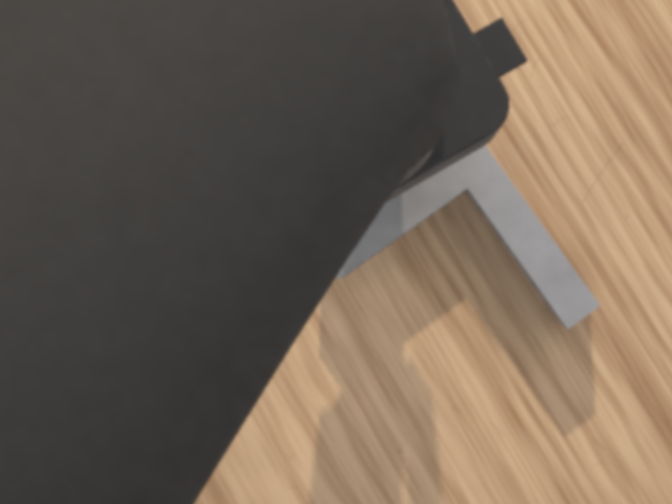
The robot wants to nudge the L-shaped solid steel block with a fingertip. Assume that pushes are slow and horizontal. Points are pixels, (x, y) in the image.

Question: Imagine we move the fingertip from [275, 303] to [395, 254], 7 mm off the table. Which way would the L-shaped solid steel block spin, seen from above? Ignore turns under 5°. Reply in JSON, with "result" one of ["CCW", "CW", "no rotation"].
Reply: {"result": "no rotation"}
